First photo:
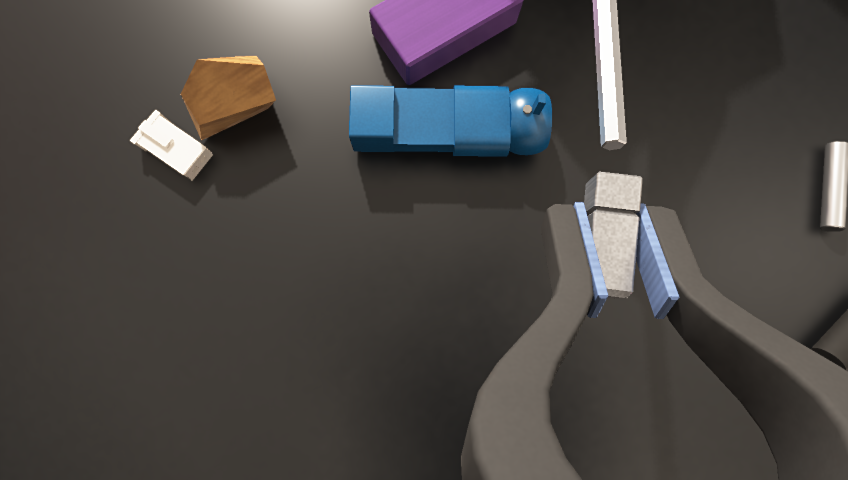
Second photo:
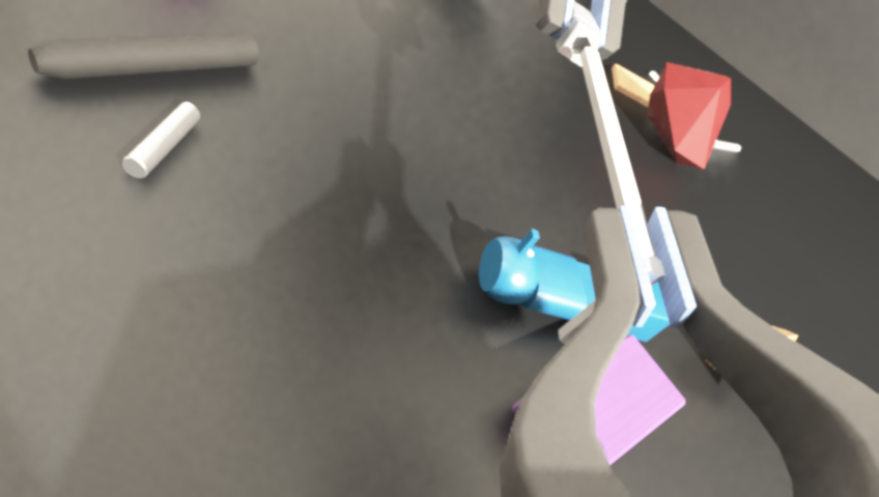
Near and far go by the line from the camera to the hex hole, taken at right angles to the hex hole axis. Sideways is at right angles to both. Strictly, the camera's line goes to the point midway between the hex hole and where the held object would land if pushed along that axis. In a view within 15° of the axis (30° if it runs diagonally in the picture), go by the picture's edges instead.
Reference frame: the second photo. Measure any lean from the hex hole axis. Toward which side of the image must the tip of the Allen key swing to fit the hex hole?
Left
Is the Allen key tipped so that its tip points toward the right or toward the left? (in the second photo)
Its tip points toward the right.
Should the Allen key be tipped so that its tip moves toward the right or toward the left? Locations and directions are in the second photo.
Its tip should move toward the left.
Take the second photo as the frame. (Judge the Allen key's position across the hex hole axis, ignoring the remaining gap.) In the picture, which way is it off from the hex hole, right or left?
right
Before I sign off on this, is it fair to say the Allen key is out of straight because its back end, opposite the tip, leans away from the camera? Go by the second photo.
Yes
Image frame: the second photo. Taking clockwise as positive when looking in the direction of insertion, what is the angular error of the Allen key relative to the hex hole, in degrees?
-6°
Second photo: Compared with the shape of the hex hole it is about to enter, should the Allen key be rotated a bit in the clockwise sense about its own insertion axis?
Yes
